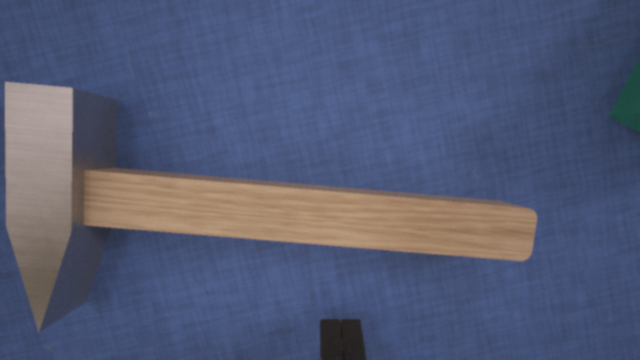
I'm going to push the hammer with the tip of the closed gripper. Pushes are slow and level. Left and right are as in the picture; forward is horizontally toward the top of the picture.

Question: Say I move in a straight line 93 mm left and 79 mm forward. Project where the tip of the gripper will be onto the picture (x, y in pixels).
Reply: (115, 150)

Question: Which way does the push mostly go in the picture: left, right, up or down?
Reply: left

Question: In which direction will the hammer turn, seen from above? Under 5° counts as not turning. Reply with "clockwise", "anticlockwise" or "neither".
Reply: anticlockwise
